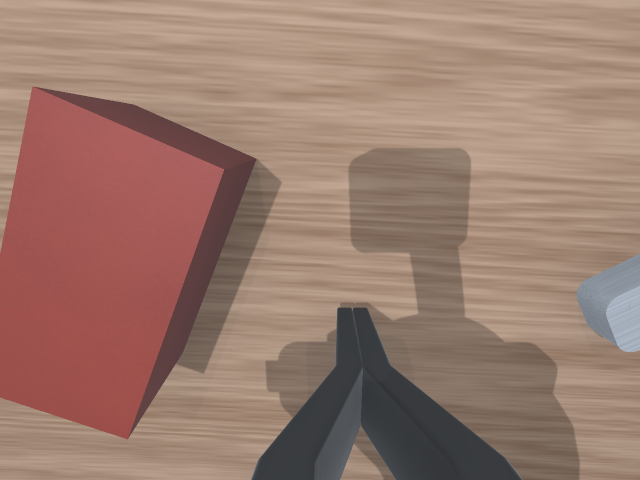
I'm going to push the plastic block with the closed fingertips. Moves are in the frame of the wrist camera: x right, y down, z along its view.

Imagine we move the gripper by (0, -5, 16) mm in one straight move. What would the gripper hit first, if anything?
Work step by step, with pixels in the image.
Path of the gripper's tip: (351, 333) to (347, 309)
Height above the table: 6 mm to -10 mm
After 7 mm, a finger hits the table at (351, 299).
Answer: The table
